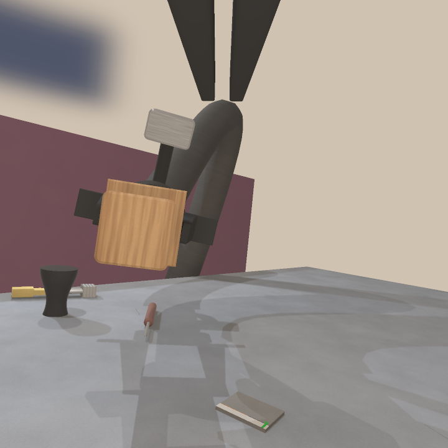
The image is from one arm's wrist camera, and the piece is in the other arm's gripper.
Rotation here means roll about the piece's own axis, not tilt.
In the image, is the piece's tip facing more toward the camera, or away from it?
Toward

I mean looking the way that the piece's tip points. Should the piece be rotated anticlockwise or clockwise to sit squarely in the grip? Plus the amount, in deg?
Anticlockwise, 4°

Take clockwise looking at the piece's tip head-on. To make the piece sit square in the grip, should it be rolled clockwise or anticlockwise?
Clockwise
